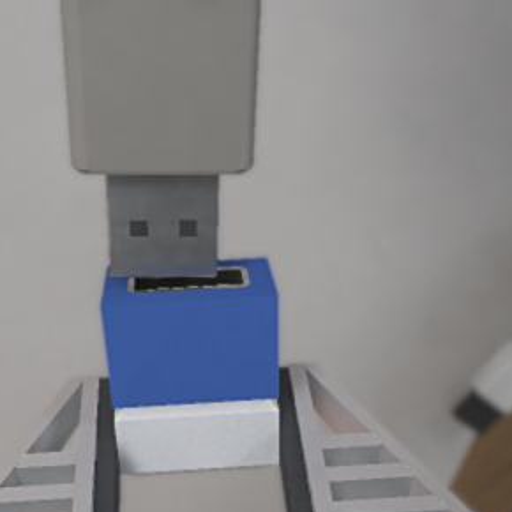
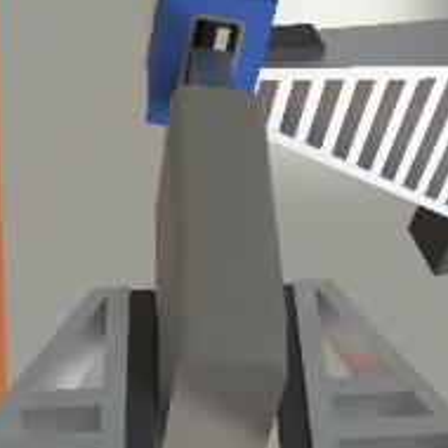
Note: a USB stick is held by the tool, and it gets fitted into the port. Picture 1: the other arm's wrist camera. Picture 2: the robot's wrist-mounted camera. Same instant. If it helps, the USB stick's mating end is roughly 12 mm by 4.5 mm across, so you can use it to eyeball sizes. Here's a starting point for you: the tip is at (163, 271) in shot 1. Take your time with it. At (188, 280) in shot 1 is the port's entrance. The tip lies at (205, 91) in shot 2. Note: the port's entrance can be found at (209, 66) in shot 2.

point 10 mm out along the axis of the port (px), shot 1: (182, 193)
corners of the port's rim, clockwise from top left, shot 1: (134, 275), (240, 268), (244, 285), (133, 291)
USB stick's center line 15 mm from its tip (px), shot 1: (161, 134)
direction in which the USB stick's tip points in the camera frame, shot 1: [-0.02, 0.85, 0.52]
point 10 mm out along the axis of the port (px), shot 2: (211, 123)
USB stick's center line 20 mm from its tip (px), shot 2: (210, 204)
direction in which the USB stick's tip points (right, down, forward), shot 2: [-0.07, -0.75, 0.66]
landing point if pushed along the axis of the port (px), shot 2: (204, 85)
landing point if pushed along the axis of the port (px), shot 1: (164, 281)

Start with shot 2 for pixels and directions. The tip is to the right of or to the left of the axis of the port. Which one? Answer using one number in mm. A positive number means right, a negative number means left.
-0.6

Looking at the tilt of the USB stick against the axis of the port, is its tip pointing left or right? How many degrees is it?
0.5 deg left

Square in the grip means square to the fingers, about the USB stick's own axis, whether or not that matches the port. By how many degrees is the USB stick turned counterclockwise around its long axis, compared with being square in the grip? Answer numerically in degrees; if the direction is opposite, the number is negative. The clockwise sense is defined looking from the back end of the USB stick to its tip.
-9.7

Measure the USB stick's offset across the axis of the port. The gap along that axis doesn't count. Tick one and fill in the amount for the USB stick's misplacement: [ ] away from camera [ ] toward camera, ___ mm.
Away from camera, 2.7 mm

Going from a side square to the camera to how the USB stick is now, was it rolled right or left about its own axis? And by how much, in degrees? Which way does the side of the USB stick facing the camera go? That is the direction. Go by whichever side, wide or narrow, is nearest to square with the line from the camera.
9.8 deg right

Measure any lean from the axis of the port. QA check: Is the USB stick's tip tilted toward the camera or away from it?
The tip is tilted 3.7° away from the camera.

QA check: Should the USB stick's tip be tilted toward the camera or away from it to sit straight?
The tip should be tilted 3.7° toward the camera.

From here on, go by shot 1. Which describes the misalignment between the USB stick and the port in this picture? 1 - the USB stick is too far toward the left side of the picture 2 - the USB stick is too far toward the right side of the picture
1

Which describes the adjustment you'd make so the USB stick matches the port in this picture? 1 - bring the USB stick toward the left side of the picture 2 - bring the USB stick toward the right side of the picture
2

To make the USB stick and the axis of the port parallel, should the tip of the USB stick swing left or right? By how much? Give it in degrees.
3.7 deg right
